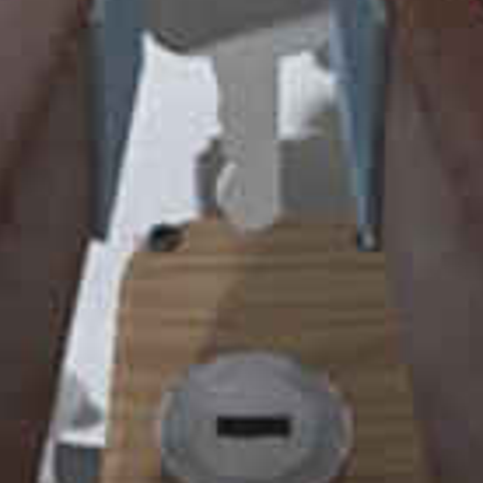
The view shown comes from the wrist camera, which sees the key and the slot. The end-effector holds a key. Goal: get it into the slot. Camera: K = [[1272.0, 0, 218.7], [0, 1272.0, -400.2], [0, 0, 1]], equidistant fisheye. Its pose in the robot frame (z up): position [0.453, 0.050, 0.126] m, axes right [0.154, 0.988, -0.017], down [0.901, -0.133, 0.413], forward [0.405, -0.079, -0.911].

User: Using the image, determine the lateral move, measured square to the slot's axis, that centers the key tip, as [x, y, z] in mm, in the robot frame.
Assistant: [0.1, 0.6, 20.8]

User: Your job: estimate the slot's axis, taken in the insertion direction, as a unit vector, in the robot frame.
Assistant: [0.99, -0.14, 0.00]

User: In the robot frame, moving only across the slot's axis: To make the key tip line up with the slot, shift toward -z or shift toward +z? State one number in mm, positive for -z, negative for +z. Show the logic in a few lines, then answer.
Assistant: Move to the right ≈ 0.7 mm, along [0.14, 0.99, 0.00]
Move away from the viewer ≈ -20.8 mm, along [0.00, 0.00, -1.00]
z: 0.7 × 0.0 + -20.8 × -1.0 = 20.8 mm
=> -20.8

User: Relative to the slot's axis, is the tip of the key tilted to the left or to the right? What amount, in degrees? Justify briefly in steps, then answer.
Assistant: Tip at (247, 223)
30 mm back along its center line: (241, 36)
If it were straight, that would be at (247, 36)
The difference has a component of 6.7 px to the left
At about 10.38 px/mm, that's 6.7 / 10.38 = 0.6 mm
Its rear end leans asin(0.6 / 30) = 1° that way, so its tip points to the right
=> right, 1°

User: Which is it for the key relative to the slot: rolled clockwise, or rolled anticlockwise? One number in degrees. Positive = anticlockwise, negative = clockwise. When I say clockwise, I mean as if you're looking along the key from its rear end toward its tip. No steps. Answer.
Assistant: 0

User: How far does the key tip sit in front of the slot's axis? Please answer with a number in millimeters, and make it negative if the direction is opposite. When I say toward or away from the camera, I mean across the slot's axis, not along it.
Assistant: -20.8

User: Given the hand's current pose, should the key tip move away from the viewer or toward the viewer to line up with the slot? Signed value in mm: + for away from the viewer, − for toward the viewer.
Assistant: -20.8

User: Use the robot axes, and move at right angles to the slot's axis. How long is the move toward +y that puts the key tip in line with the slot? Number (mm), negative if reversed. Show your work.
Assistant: Move to the right ≈ 0.7 mm, along [0.14, 0.99, 0.00]
Move away from the viewer ≈ -20.8 mm, along [0.00, 0.00, -1.00]
y: 0.7 × 0.99 + -20.8 × 0.0 = 0.7 mm
=> 0.7
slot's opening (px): (253, 427)
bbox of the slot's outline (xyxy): [215, 415, 291, 438]
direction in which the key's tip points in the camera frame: [0.04, 0.91, 0.41]
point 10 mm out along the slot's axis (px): (253, 382)
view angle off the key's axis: 38°
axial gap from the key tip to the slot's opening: 10.9 mm
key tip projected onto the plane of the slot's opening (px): (247, 277)
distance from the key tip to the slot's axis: 20.8 mm
